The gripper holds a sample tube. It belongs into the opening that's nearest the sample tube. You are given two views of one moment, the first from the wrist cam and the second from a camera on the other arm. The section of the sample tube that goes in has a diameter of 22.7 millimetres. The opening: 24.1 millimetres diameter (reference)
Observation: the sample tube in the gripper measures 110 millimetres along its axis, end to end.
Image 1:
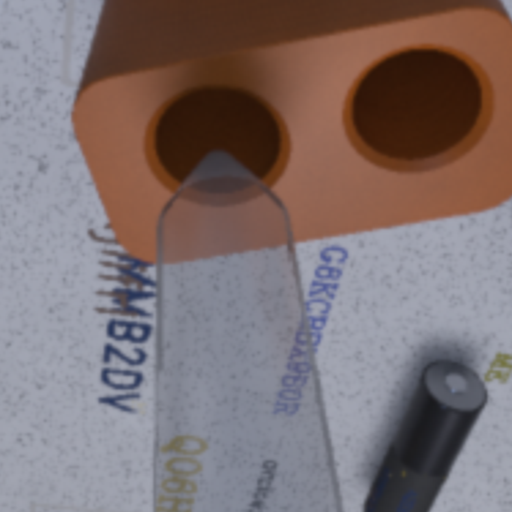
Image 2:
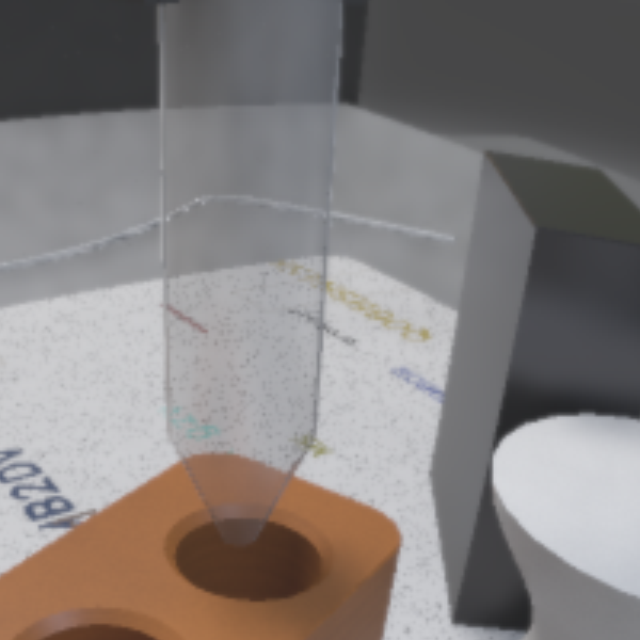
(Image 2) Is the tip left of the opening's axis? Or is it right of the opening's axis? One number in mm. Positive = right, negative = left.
-1.8

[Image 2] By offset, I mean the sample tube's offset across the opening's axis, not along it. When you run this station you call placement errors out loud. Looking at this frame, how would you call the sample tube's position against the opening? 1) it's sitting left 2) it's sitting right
1

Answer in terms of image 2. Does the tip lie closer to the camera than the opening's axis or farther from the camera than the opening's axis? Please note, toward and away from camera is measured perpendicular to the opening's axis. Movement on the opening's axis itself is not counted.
Farther

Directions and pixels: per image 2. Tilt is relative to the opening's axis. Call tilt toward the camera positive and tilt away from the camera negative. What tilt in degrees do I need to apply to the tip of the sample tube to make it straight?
+3.1°

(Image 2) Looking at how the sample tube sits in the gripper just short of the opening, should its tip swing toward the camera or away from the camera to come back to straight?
Its tip should swing 3.1° toward the camera.

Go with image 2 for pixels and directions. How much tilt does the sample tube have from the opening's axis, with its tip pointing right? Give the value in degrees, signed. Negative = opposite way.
2.5

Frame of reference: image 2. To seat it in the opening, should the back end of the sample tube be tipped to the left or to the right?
right
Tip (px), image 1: x=218, y=163
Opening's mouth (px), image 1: x=217, y=148
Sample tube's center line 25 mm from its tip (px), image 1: x=225, y=247
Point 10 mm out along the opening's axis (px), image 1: x=216, y=179
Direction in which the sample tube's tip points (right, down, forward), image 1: [-0.08, -0.58, 0.81]
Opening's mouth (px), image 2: x=249, y=548
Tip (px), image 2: x=239, y=535
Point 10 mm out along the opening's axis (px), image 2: x=253, y=496
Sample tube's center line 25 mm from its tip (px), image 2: x=242, y=400
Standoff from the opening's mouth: 1.4 mm
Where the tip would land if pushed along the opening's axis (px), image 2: x=238, y=542
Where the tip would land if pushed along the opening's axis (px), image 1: x=218, y=158

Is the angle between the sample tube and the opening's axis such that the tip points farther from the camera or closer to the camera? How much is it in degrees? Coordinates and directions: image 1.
0.5 degrees farther
